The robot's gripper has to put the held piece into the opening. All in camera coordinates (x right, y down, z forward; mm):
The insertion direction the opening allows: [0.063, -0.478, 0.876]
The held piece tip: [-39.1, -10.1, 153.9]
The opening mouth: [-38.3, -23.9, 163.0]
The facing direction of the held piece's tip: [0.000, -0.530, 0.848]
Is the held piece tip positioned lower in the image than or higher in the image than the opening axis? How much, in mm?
7.7 mm lower
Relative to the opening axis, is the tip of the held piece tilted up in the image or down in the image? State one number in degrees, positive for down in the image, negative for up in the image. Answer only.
-3.4
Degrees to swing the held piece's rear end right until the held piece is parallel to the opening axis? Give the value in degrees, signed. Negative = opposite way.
-3.6
